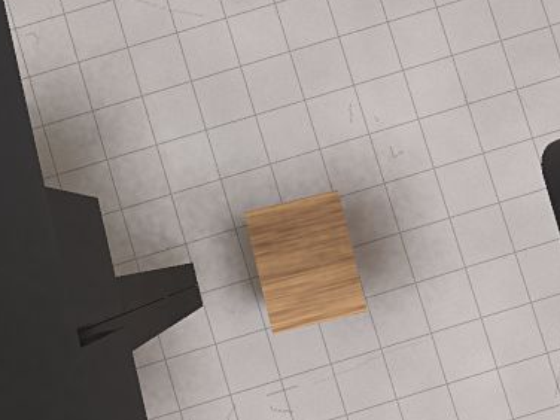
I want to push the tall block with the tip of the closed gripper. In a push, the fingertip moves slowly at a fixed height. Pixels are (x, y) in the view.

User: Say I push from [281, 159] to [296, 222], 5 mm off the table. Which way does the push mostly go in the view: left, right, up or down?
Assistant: down

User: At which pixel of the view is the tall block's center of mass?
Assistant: [305, 257]

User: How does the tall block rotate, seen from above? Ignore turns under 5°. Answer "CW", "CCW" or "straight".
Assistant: straight
